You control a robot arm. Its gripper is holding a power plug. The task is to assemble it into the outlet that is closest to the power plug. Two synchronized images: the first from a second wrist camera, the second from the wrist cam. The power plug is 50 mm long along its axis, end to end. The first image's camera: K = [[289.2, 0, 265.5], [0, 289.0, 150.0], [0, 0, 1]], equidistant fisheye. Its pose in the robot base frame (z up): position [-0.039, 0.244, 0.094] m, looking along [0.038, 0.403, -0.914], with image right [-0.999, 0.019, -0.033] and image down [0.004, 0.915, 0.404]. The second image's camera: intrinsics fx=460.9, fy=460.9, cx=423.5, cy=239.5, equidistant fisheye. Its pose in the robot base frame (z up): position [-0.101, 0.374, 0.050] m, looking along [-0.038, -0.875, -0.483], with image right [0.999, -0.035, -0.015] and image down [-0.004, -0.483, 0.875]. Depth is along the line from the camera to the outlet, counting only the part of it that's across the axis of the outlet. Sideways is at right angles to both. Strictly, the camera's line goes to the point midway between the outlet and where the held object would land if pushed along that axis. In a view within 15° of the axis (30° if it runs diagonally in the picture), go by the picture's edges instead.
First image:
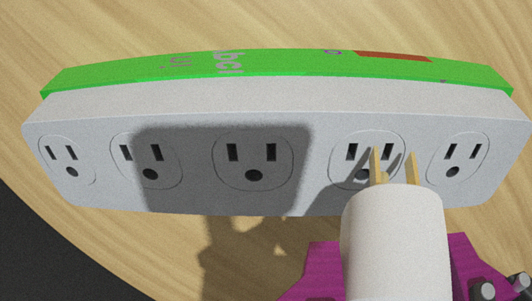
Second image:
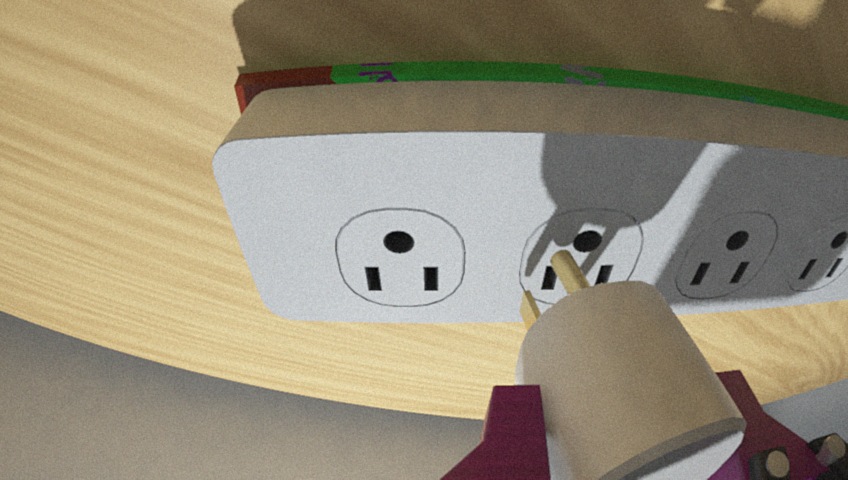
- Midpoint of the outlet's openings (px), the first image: [366, 162]
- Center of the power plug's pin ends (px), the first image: [386, 164]
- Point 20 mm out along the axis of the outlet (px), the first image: [380, 209]
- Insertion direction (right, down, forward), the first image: [0.03, -0.67, 0.74]
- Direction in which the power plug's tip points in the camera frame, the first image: [0.19, -0.74, 0.64]
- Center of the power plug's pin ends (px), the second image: [555, 278]
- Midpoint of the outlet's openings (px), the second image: [581, 261]
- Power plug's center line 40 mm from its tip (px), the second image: [635, 437]
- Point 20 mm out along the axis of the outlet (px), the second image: [602, 336]
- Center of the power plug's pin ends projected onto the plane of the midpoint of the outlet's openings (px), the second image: [552, 269]
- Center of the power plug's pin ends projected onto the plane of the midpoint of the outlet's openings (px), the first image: [384, 158]

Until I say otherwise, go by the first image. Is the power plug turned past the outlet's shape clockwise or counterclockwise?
clockwise

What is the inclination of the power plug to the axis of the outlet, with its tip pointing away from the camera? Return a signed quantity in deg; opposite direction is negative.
-1.2

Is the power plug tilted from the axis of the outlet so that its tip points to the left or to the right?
Right
